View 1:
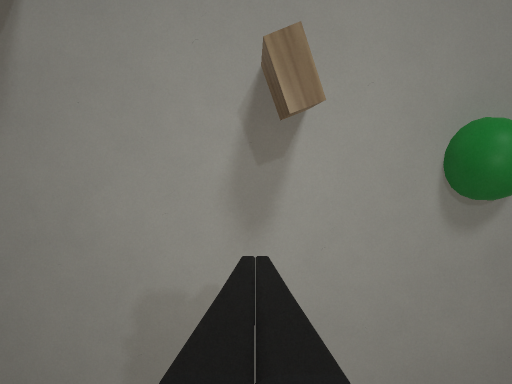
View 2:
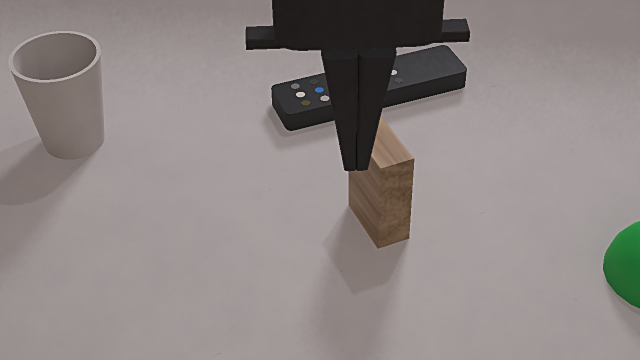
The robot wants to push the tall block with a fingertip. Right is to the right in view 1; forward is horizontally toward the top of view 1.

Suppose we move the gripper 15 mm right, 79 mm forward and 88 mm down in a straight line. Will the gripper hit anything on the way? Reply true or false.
true
